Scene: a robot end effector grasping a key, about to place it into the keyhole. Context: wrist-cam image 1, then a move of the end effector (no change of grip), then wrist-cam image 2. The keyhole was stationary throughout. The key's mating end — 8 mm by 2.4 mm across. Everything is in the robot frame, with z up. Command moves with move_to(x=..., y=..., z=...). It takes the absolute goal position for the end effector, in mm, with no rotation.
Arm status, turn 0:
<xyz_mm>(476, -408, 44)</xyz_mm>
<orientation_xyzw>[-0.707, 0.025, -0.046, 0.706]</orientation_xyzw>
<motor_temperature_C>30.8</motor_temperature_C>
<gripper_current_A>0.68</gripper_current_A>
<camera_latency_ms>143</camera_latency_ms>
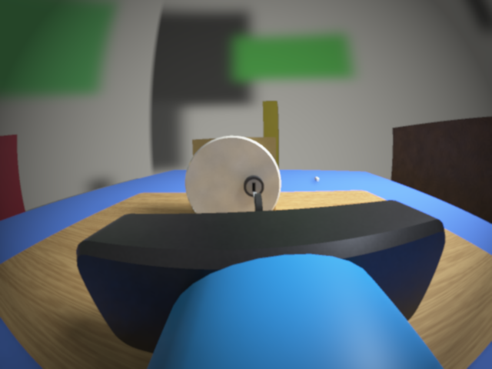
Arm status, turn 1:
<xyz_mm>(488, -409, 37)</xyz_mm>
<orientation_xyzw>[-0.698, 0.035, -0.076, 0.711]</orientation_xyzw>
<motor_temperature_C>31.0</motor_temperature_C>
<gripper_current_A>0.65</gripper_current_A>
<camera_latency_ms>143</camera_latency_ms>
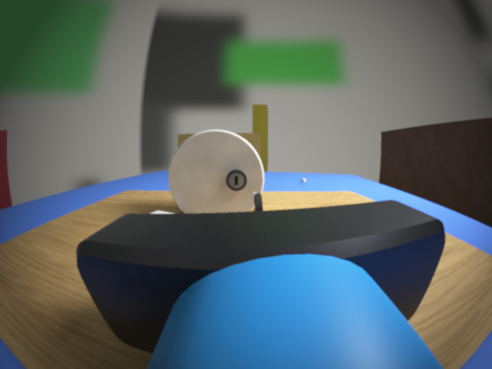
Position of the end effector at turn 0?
(476, -408, 44)
